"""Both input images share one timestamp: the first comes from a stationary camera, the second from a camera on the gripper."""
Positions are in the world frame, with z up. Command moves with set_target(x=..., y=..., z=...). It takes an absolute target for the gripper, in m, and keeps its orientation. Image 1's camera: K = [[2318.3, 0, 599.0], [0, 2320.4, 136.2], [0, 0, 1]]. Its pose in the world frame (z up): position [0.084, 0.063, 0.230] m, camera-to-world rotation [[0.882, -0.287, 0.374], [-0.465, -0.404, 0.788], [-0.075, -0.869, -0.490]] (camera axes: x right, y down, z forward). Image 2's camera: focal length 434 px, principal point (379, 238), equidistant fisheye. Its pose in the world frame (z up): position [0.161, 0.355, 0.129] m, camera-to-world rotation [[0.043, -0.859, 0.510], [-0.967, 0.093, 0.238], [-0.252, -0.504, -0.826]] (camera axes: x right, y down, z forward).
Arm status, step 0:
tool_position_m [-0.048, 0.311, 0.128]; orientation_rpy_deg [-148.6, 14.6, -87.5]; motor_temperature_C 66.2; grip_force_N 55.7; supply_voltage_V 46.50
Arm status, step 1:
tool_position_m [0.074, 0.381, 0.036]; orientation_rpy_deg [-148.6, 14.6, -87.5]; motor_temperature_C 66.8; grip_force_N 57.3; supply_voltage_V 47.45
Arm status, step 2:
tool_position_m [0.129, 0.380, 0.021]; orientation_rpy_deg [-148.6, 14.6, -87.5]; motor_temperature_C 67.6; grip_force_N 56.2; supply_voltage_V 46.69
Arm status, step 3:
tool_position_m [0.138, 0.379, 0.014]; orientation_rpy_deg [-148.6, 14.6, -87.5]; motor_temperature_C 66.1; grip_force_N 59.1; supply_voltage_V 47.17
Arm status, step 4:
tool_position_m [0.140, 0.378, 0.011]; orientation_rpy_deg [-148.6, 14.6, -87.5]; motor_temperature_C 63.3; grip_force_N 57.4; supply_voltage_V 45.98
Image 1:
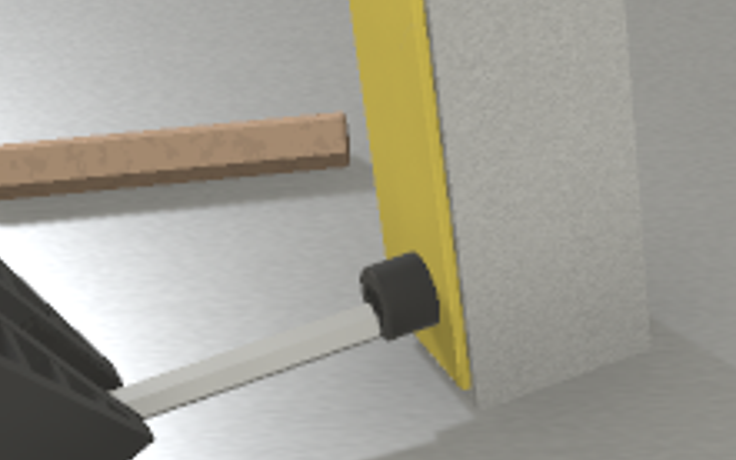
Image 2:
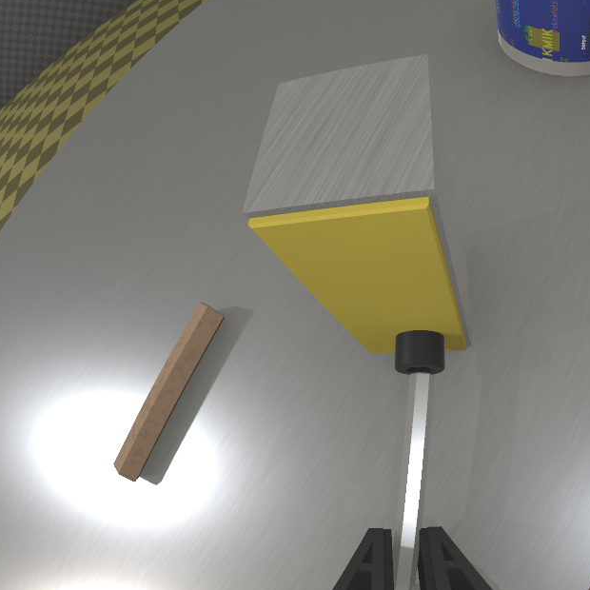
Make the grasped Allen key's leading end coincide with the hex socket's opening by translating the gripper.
set_target(x=0.140, y=0.378, z=0.014)
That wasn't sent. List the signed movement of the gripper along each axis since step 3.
[0.002, -0.001, -0.003]
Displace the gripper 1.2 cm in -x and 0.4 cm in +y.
set_target(x=0.128, y=0.382, z=0.011)
